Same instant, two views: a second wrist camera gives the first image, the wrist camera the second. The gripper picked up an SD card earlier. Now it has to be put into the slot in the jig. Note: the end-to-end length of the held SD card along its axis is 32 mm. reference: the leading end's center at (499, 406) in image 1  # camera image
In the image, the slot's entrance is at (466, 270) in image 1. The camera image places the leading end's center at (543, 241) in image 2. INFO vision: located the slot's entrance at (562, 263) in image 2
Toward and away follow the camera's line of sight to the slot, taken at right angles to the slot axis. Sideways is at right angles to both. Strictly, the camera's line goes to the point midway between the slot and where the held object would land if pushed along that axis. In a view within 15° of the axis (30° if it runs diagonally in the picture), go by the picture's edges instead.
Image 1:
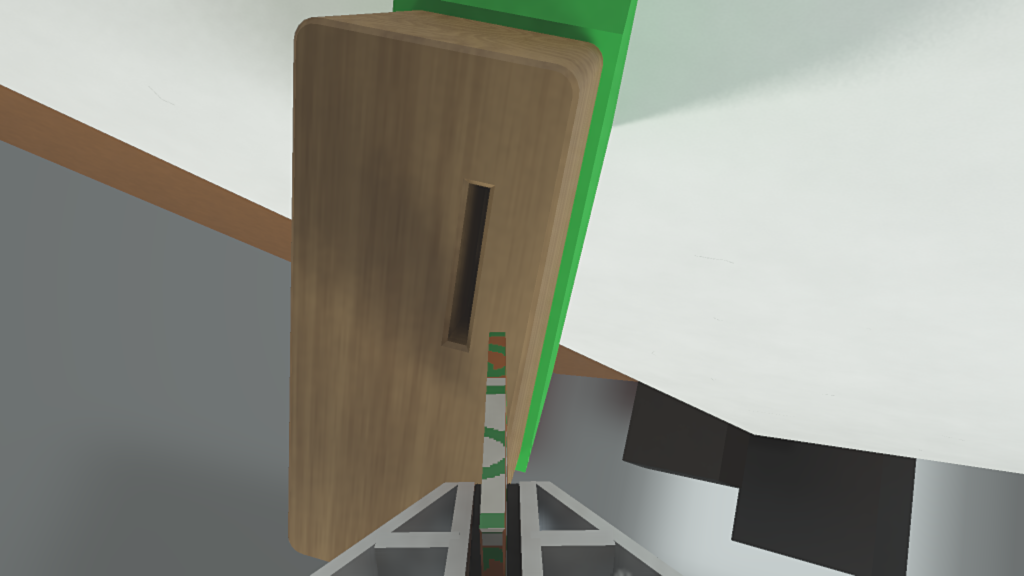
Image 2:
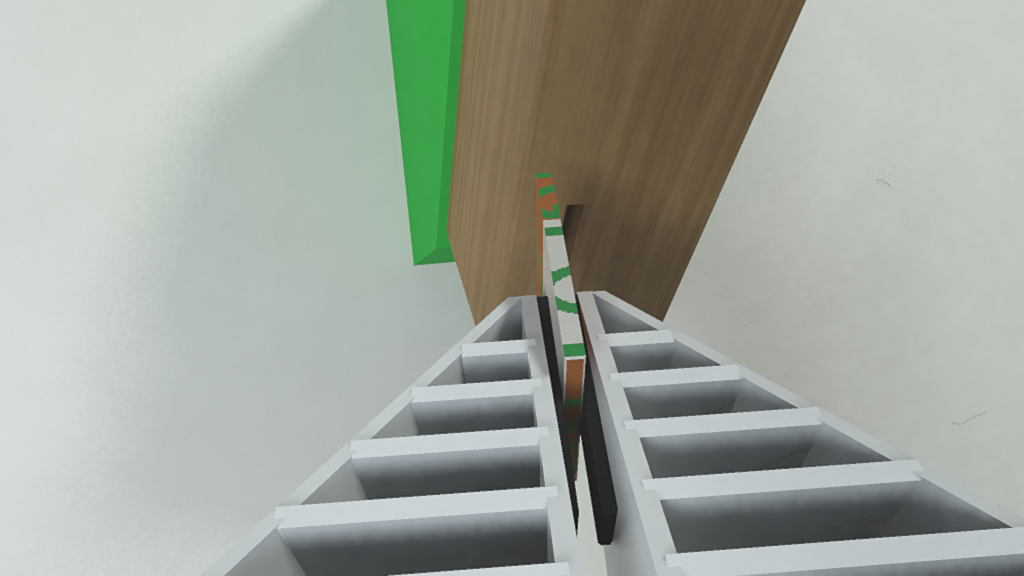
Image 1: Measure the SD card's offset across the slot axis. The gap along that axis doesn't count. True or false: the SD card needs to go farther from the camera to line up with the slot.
False
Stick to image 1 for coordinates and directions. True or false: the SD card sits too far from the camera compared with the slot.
True
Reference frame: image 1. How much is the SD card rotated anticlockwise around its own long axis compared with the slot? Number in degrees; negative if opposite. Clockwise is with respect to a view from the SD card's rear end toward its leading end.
9.6
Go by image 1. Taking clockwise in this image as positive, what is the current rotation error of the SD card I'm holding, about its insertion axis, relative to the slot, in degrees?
-9.6°
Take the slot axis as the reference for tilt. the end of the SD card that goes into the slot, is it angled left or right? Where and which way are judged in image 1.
left
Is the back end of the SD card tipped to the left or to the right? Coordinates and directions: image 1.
right
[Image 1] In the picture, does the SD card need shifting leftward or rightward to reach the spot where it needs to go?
It needs shifting leftward.
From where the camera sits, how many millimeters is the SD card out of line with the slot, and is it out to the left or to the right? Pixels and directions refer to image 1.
12.5 mm, to the right
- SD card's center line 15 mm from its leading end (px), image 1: (497, 487)
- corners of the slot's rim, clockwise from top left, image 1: (467, 184), (489, 189), (465, 347), (446, 343)
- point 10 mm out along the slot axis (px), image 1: (445, 300)
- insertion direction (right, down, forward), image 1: [0.20, -0.41, 0.89]
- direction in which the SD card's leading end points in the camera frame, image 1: [-0.01, -0.46, 0.89]
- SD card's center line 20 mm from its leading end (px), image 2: (559, 345)
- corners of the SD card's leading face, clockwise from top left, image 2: (535, 172), (551, 171), (550, 298), (537, 299)
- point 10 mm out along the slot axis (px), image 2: (582, 304)
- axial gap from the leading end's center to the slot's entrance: 9.5 mm
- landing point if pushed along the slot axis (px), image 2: (525, 201)
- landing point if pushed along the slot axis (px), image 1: (512, 370)
